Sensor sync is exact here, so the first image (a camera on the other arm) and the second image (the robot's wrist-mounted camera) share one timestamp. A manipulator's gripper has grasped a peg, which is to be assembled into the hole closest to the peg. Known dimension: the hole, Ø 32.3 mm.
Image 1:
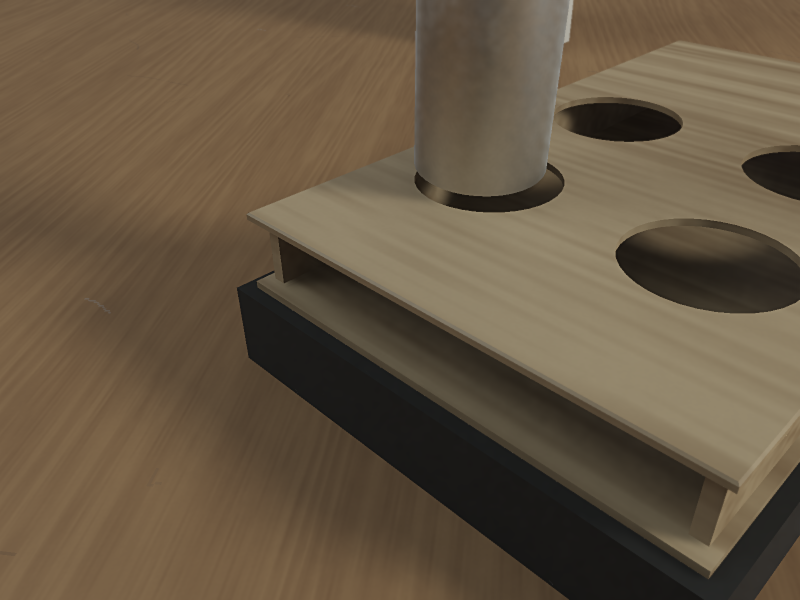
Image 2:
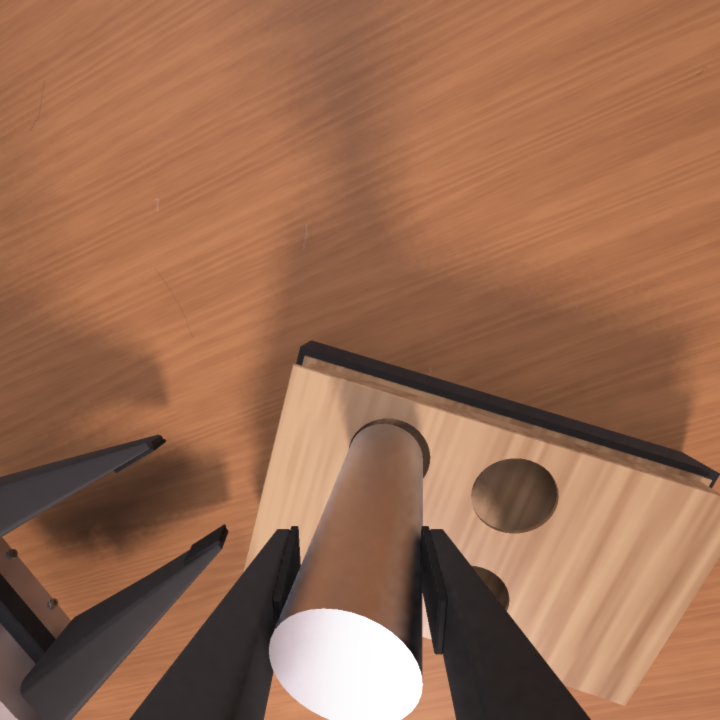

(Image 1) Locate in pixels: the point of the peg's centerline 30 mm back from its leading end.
(490, 19)

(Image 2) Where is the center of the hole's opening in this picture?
(388, 457)

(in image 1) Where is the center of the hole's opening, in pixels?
(488, 178)

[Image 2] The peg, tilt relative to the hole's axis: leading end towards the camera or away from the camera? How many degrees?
towards, 3.8 degrees

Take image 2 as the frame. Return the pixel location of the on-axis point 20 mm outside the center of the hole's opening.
(386, 485)

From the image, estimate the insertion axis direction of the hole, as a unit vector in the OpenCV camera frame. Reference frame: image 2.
[0.11, -0.20, 0.97]

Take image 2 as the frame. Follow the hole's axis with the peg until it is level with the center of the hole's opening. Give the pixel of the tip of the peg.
(385, 452)

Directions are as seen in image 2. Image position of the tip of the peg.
(385, 457)

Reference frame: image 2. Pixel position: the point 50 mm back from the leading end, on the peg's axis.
(362, 569)

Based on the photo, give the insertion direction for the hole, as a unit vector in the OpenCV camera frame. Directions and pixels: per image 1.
[0.02, 0.83, 0.56]

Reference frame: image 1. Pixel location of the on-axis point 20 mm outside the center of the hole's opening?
(493, 86)

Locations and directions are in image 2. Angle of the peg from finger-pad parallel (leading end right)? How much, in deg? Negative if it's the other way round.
+10.3

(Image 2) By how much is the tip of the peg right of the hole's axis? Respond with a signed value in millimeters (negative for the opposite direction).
-1.3

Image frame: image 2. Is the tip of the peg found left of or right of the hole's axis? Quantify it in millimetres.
left, 1.3 mm

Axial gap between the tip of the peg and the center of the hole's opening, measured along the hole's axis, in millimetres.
3.9 mm

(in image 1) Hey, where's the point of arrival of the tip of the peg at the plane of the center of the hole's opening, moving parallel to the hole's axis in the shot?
(479, 178)

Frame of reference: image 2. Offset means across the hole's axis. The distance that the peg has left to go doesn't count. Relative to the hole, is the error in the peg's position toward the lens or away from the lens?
Toward the lens

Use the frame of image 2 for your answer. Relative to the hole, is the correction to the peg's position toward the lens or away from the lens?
Away from the lens

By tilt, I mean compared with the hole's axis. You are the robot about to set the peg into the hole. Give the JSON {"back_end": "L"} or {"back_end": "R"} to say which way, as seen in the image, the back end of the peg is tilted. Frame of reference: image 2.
{"back_end": "L"}

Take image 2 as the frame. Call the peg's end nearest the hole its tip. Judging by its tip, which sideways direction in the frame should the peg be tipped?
Left

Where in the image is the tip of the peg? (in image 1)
(479, 162)

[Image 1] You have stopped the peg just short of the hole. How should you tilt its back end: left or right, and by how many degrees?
Left, 1.7°

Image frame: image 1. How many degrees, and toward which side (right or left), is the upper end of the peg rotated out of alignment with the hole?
1.7° to the right
